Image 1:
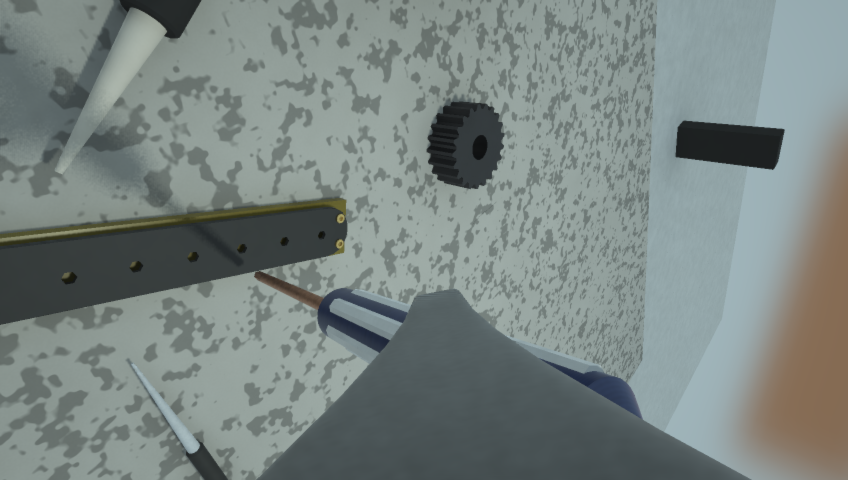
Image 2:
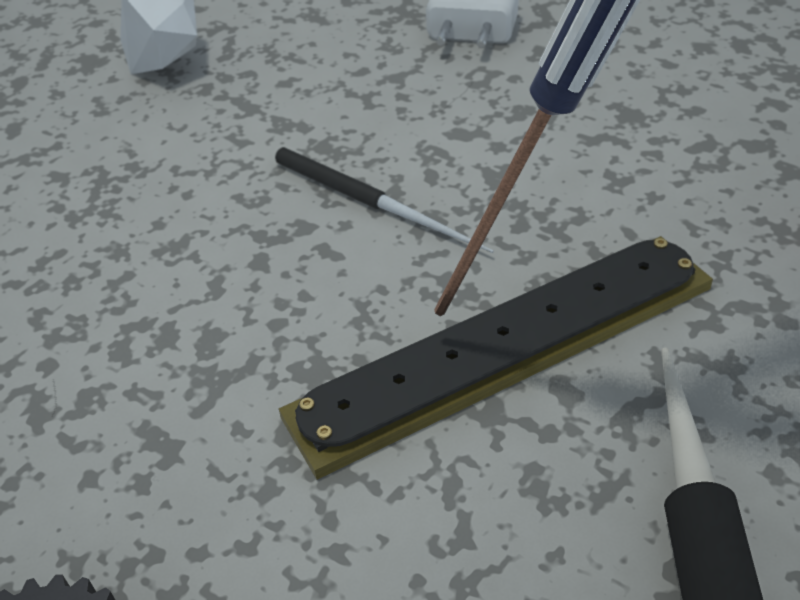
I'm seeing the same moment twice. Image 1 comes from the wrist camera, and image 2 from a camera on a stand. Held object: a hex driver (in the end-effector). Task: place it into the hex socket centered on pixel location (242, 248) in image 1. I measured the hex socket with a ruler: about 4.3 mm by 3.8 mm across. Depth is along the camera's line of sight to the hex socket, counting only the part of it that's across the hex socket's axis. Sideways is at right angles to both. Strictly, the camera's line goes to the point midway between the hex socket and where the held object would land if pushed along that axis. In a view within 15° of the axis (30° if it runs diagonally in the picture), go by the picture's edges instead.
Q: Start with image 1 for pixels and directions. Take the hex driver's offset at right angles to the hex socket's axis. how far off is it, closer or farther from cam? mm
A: farther, 4.3 mm
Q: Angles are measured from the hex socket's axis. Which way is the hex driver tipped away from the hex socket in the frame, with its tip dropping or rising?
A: dropping
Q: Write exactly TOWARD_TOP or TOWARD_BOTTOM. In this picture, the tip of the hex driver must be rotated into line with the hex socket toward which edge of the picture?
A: TOWARD_TOP
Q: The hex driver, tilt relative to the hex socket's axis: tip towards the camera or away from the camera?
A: away
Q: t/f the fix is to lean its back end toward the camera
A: false
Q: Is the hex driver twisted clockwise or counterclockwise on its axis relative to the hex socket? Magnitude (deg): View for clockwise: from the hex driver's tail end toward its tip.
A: counterclockwise, 9°
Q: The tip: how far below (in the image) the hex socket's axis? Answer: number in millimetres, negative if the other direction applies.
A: 5.9
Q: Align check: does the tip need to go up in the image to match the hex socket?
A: yes
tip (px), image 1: x=258, y=275
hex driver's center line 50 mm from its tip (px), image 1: x=297, y=293
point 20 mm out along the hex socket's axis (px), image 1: x=268, y=262
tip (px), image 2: x=439, y=312
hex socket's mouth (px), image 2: x=452, y=354
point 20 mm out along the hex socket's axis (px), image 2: x=450, y=309
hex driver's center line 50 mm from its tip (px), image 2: x=499, y=198
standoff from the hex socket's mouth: 12.5 mm
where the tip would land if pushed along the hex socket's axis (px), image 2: x=440, y=339
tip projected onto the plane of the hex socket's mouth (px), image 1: x=242, y=266
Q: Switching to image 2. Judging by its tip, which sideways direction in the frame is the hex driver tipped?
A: Left
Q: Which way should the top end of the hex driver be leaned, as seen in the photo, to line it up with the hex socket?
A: Left
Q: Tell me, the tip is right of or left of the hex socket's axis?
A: left
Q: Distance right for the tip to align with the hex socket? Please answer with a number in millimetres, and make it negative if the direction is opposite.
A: 3.6
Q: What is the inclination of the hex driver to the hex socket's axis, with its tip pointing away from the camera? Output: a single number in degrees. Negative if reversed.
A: 5
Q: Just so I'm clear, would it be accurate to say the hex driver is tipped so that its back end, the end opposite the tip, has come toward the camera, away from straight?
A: Yes
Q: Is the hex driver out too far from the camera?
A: Yes
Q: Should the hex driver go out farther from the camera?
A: No
